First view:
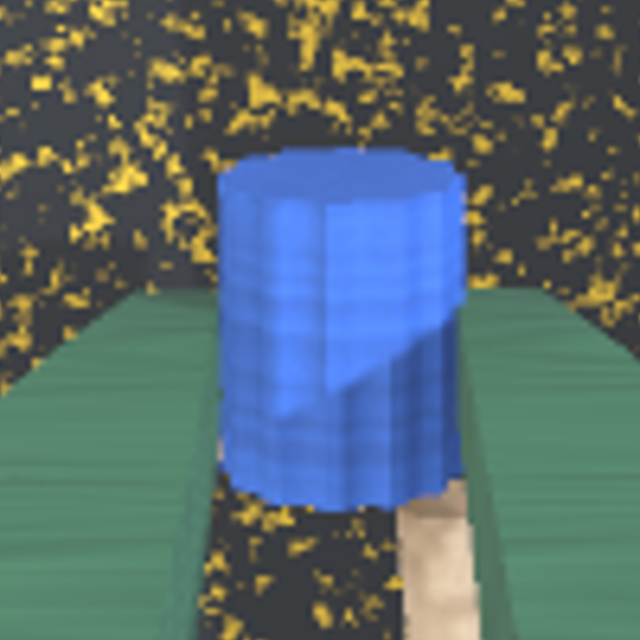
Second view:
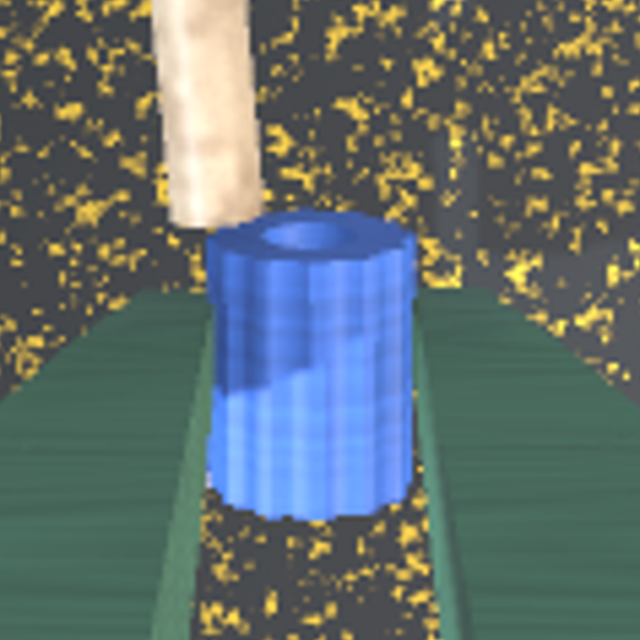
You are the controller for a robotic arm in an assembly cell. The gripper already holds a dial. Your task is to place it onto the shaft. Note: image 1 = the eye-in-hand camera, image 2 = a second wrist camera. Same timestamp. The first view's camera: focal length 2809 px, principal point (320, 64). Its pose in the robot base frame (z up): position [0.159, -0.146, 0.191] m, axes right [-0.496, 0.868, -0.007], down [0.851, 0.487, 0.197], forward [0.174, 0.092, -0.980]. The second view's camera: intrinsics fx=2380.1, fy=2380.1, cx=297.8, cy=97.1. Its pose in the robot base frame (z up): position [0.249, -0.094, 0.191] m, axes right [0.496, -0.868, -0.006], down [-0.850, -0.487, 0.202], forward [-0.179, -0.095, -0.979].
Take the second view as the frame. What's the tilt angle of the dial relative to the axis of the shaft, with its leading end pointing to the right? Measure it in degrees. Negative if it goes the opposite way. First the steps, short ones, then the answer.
Leading end at (310, 235)
10 mm back along its center line: (310, 367)
If it were straight, that would be at (321, 367)
The difference has a component of 10.7 px to the left
At about 13.65 px/mm, that's 10.7 / 13.65 = 0.8 mm
Its tail end leans asin(0.8 / 10) = 5° that way, so its leading end points to the right
Final answer: 5
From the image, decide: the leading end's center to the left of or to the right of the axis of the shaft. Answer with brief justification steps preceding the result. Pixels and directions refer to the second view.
Leading end at (310, 235), shaft at (217, 214)
Gap along the axis ≈ 2.3 mm
Pushed straight on, it lands at (307, 205)
Its miss has a component of 90.5 px to the right
Scale that way ≈ 13.87 px/mm
Offset = 90.5 / 13.87 = 6.5 mm
Final answer: Right
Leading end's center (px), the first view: (342, 469)
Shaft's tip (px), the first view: (449, 499)
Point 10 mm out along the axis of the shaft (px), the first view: (437, 345)
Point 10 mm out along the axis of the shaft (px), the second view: (230, 347)
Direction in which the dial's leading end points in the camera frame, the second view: [0.00, -0.98, -0.21]
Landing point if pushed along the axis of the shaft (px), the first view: (345, 503)
